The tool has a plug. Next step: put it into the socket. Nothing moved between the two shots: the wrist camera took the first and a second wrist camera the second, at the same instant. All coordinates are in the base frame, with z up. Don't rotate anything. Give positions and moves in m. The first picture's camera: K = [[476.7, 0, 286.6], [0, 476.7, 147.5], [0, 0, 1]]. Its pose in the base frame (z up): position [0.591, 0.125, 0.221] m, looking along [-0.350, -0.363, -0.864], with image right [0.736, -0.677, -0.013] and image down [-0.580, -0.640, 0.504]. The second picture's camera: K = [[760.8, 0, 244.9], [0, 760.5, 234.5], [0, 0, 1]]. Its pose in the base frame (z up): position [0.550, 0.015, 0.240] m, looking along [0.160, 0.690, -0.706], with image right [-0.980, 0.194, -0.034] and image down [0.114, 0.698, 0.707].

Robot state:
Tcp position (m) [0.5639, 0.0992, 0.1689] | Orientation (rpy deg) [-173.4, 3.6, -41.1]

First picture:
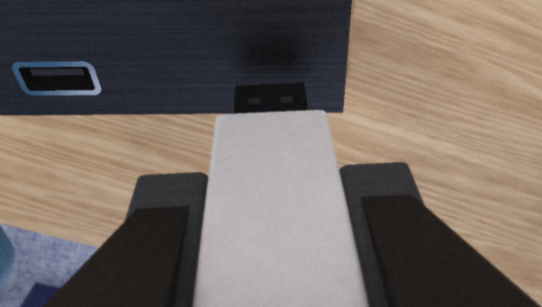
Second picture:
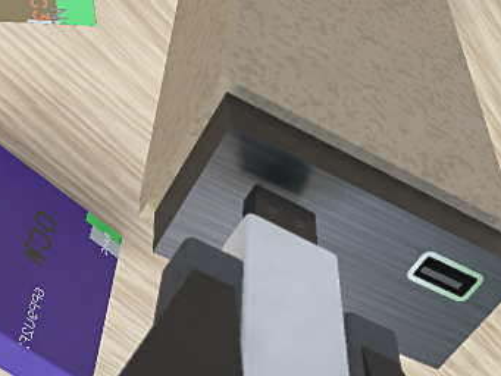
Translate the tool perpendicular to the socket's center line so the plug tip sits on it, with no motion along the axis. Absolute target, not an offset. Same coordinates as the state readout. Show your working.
Now at [0.5639, 0.0992, 0.1689]
Move by [-0.0287, 0.0265, 0.0002]
x: 0.5639 - 0.0287 = 0.5352
y: 0.0992 + 0.0265 = 0.1257
z: 0.1689 + 0.0002 = 0.1691
Final answer: [0.5352, 0.1257, 0.1691]
